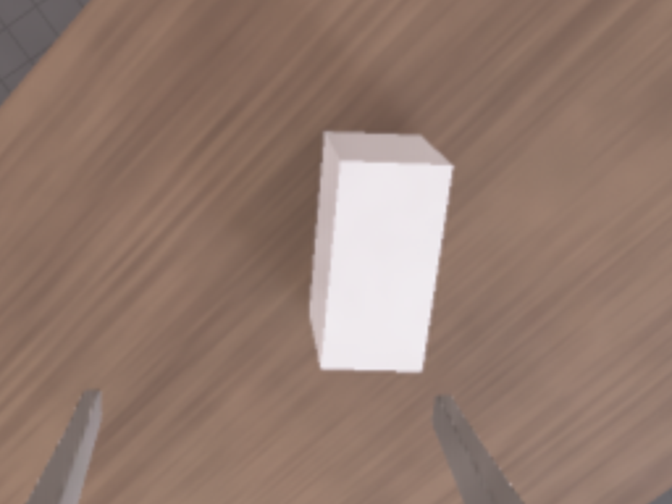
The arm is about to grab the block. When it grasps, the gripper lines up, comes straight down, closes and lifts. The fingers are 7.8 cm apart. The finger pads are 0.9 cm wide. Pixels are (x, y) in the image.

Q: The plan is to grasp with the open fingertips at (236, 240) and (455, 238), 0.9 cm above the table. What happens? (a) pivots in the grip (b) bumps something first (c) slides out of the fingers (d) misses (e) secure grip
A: e
